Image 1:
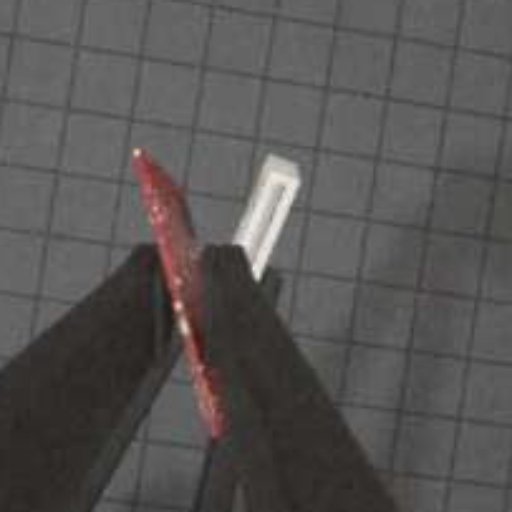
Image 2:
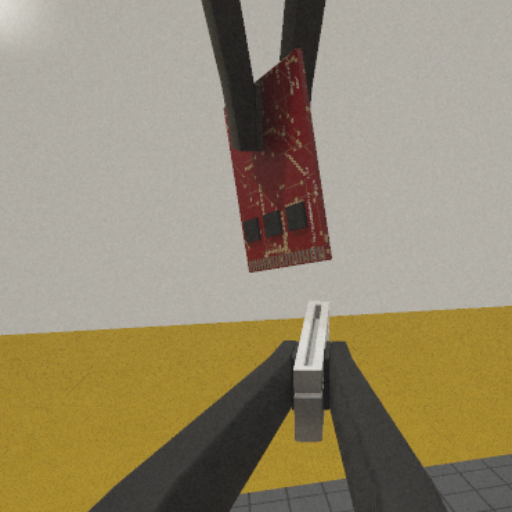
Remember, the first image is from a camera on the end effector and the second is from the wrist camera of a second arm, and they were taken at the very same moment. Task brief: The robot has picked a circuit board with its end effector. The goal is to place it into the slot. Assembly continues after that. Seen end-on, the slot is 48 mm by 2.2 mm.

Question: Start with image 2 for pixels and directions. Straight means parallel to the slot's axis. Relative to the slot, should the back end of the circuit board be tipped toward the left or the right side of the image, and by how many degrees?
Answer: Toward the right side, 7 degrees

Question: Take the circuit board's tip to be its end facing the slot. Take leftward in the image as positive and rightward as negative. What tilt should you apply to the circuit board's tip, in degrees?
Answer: 7°

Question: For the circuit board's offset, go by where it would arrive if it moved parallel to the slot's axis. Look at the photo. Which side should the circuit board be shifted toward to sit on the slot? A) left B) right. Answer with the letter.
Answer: B

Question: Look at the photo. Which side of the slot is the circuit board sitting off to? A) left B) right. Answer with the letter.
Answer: A

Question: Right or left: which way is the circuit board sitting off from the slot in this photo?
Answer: left

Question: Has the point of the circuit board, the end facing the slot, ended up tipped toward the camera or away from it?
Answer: Toward the camera

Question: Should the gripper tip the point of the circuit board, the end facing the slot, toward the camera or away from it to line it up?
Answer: Away from it
